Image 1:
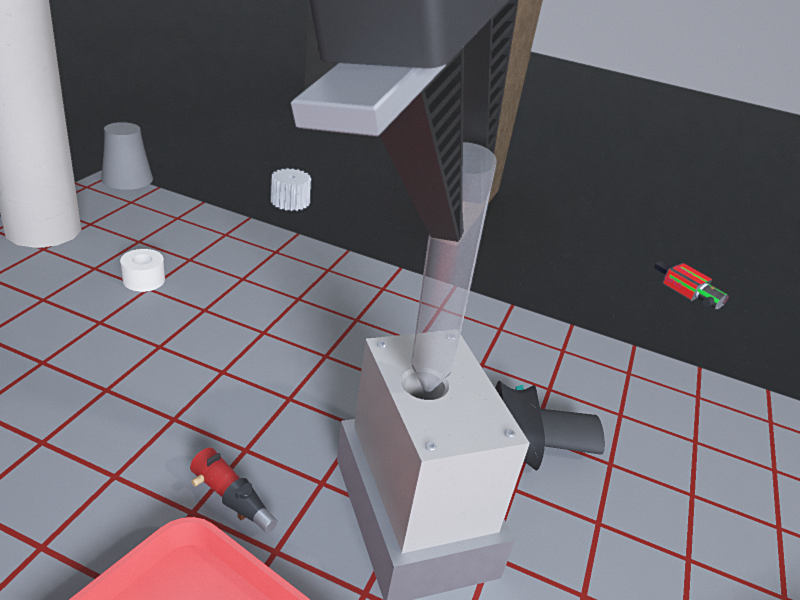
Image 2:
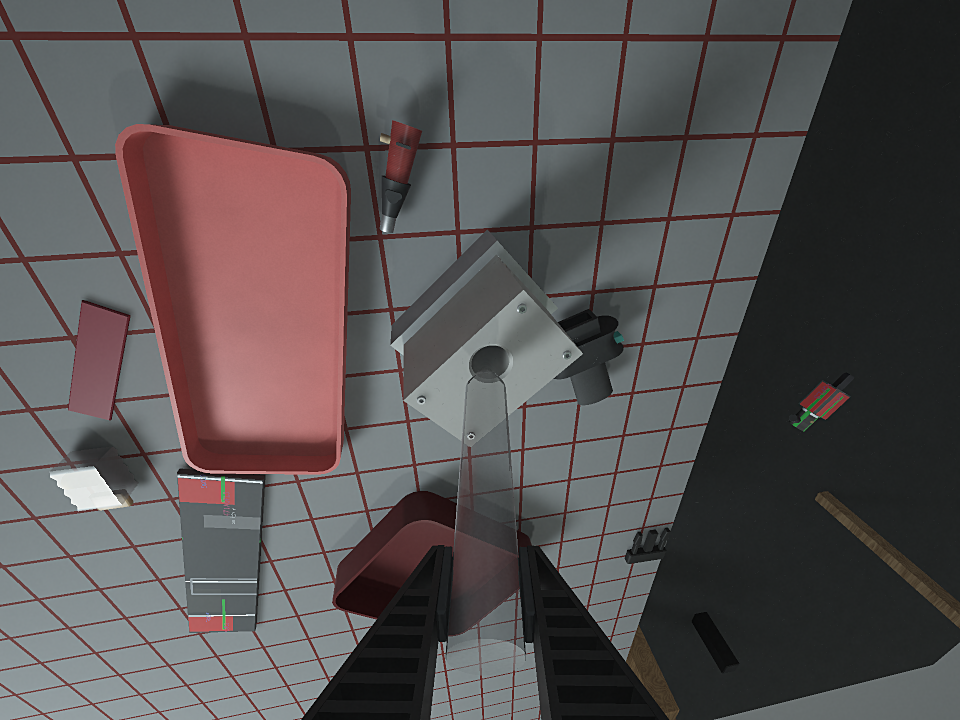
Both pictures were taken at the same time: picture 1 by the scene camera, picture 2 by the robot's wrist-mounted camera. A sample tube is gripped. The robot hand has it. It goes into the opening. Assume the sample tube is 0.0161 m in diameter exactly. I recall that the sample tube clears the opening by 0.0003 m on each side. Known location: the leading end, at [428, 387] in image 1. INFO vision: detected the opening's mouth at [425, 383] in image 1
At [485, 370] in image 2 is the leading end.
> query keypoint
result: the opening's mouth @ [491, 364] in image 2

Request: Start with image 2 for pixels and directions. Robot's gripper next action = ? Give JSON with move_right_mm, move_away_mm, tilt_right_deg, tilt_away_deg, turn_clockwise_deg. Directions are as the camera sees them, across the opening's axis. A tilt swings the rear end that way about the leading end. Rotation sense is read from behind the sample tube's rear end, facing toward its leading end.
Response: {"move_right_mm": 3.1, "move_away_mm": -1.4, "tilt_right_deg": 10, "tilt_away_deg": 2, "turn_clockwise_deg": 0}
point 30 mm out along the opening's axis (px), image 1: [437, 323]
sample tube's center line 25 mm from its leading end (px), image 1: [435, 345]
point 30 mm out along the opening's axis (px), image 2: [506, 405]
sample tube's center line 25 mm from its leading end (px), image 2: [485, 406]
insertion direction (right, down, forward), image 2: [-0.17, -0.49, 0.85]
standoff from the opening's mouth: 1 mm
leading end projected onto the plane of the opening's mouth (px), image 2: [485, 369]
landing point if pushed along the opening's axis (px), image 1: [427, 388]

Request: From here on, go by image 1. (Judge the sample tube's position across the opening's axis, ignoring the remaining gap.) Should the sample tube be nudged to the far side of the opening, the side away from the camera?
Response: Yes

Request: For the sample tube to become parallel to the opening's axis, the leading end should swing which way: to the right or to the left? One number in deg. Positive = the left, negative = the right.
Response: 1

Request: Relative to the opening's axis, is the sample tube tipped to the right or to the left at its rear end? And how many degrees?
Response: 1° left
